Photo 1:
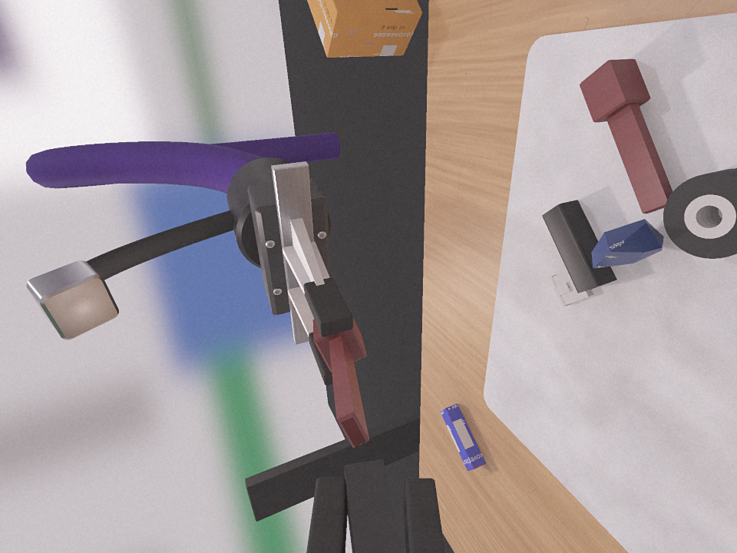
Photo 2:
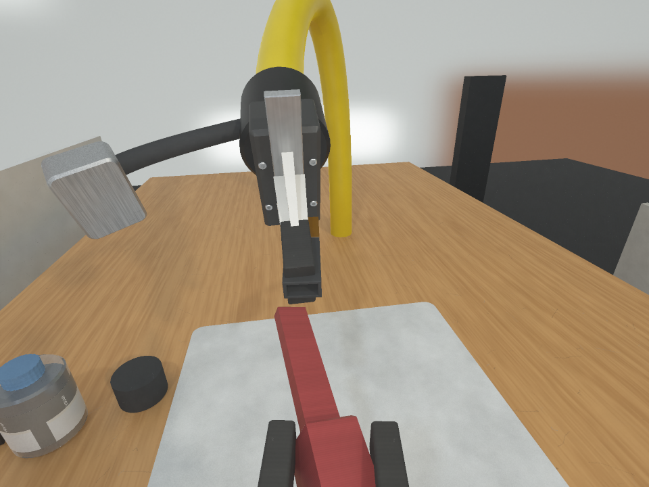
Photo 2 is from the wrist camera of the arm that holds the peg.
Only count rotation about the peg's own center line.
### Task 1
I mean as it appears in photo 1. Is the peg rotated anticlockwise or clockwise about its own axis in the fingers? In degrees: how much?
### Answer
Anticlockwise, 22°

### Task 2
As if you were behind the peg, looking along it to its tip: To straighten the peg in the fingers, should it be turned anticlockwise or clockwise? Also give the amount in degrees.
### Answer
Anticlockwise, 22°

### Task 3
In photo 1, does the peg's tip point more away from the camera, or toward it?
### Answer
Toward
